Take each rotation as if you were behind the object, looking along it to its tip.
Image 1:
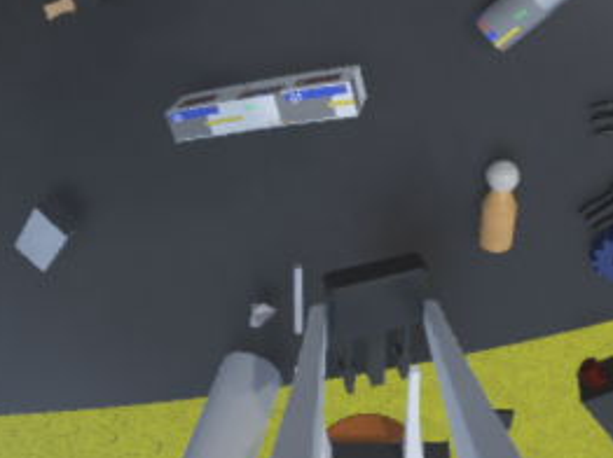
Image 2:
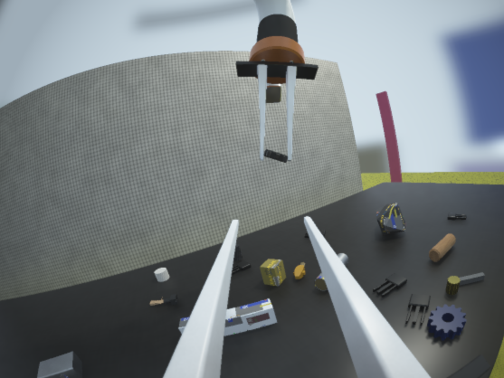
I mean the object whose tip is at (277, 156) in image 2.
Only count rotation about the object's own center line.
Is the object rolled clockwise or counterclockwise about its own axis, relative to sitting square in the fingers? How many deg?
counterclockwise, 16°

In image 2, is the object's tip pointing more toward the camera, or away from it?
toward

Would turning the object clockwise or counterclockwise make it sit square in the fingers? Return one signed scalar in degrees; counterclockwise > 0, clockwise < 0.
-16
